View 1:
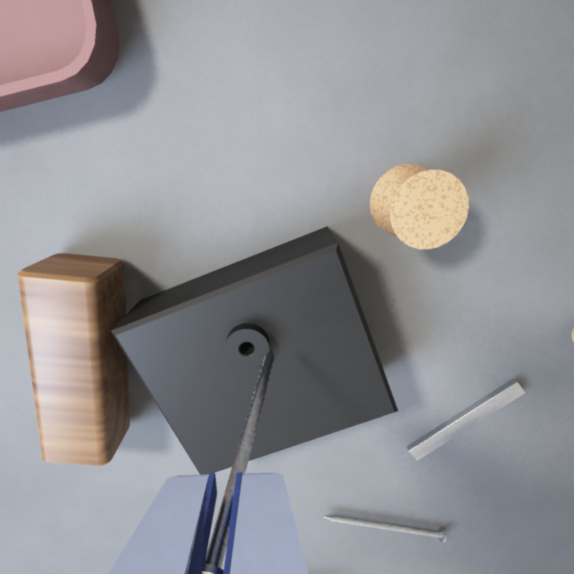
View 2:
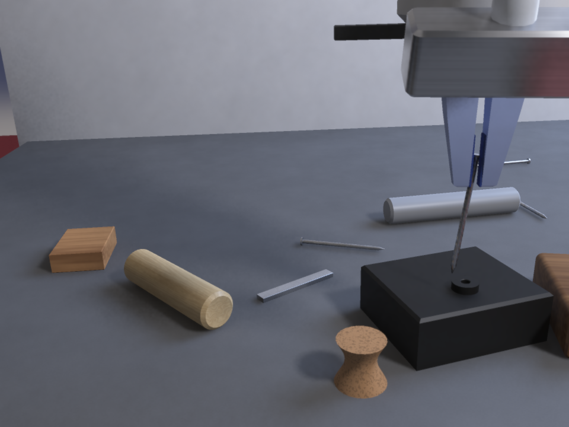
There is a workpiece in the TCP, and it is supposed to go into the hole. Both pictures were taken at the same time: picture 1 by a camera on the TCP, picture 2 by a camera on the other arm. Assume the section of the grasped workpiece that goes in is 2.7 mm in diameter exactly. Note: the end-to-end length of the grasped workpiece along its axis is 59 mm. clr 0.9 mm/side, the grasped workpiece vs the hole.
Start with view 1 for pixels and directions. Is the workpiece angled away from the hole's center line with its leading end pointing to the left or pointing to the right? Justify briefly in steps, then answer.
Leading end at [271, 349]
50 mm back along its center line: [224, 521]
If it were straight, that would be at [266, 502]
The difference has a component of 39.9 px to the left
At about 6.18 px/mm, that's 39.9 / 6.18 = 6.5 mm
Its rear end leans asin(6.5 / 50) = 7° that way, so its leading end points to the right
Answer: Right

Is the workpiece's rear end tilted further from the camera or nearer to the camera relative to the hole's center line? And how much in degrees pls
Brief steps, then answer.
Leading end at [271, 349]
50 mm back along its center line: [224, 521]
If it were straight, that would be at [266, 502]
The difference has a component of 25.8 px further from the camera
At about 4.59 px/mm, that's 25.8 / 4.59 = 5.6 mm
Its rear end leans asin(5.6 / 50) = 6° that way, so its leading end points nearer to the camera
Answer: 6° further

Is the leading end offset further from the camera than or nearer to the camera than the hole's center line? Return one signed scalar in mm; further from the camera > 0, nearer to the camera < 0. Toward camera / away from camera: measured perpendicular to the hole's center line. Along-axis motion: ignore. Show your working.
View 1: leading end at [271, 349], hole at [246, 349]
View 2: leading end at [451, 273], hole at [465, 281]
Let g be the gap along the axis, d the offset away from view 1's camera, and s the offset to the right in view 1
s ≈ 7.2 mm
In view 1 it looks -0.9 mm out along the axis: 0.48 g + 0.87 d - 0.06 s = -0.9
In view 2 it looks 3.2 mm out along the axis: 0.9 g + 0.44 d - 0.06 s = 3.2
Solving: g = 5.9 mm, d = -3.8 mm
Answer: -3.8
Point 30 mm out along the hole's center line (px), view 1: [236, 413]
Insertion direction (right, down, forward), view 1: [-0.03, -0.34, 0.94]
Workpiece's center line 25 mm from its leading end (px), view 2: [462, 224]
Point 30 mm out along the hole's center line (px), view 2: [470, 225]
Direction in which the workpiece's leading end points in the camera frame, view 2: [-0.12, 0.96, 0.26]
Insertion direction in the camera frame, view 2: [0.03, 0.94, 0.35]
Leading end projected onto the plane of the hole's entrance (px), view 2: [451, 284]
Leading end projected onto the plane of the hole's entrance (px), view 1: [272, 339]

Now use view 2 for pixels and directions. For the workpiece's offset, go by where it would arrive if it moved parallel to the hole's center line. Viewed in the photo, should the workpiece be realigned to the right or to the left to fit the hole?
Right

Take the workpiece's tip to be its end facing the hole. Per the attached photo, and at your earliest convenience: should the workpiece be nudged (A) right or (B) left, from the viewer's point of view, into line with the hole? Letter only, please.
A
